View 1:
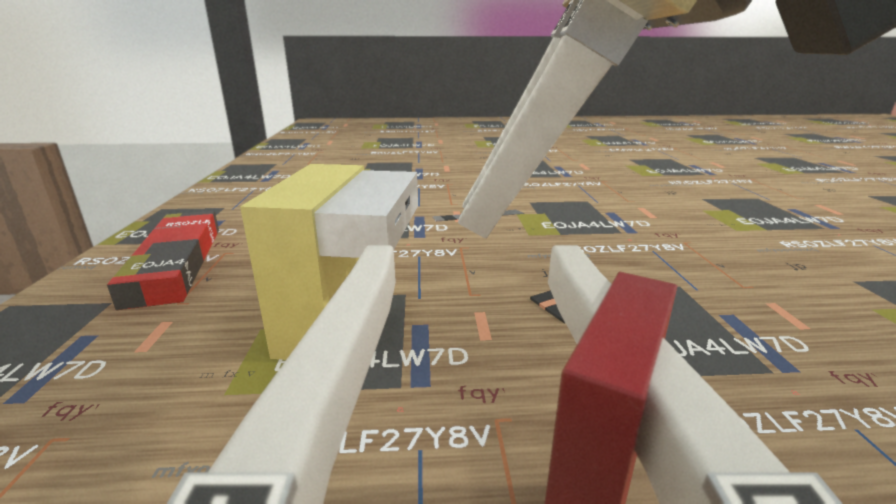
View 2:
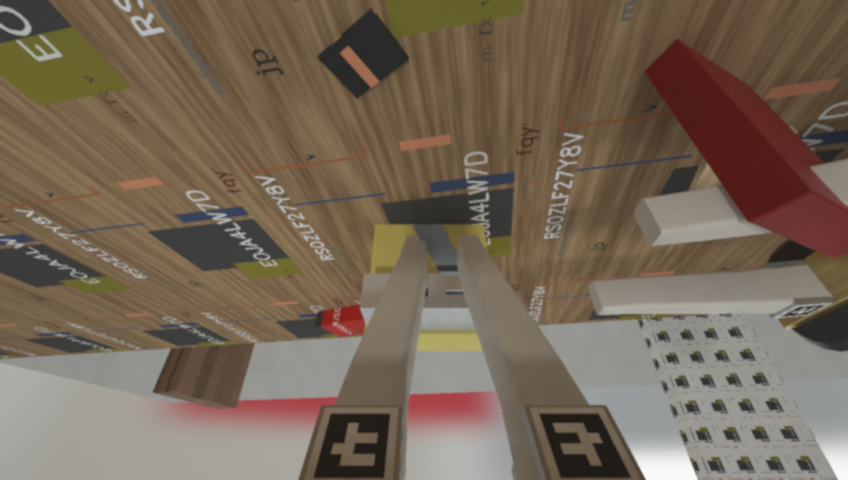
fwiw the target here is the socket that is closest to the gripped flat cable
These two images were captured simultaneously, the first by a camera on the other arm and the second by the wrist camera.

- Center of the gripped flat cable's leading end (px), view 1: (434, 219)
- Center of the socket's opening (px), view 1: (398, 217)
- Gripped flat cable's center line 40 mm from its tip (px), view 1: (512, 212)
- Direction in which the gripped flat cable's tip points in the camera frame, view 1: [-0.98, 0.10, -0.17]
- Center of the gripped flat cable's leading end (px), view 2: (453, 274)
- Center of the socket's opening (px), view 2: (459, 292)
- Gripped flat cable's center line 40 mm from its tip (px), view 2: (429, 230)
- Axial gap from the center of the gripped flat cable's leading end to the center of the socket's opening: 16.7 mm
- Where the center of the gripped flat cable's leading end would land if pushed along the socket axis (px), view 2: (451, 289)
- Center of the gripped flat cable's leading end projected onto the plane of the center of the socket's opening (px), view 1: (400, 217)
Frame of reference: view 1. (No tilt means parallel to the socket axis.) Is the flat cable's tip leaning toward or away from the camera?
It's leaning toward the camera.
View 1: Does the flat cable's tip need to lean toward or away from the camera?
It needs to lean away from the camera.
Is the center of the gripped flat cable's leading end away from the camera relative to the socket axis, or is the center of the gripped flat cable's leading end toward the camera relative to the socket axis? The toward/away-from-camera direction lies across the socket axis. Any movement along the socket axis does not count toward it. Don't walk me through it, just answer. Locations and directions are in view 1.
Away
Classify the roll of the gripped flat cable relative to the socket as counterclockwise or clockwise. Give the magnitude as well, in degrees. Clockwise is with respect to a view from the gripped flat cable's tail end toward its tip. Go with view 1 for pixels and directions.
Clockwise, 11 degrees
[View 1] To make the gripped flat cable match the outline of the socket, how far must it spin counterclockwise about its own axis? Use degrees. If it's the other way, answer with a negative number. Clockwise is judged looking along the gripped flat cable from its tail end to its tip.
11
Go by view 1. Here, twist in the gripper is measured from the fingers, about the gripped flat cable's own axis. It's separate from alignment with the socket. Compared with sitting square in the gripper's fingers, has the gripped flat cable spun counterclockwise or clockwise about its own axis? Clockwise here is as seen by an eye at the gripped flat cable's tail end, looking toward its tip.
Clockwise
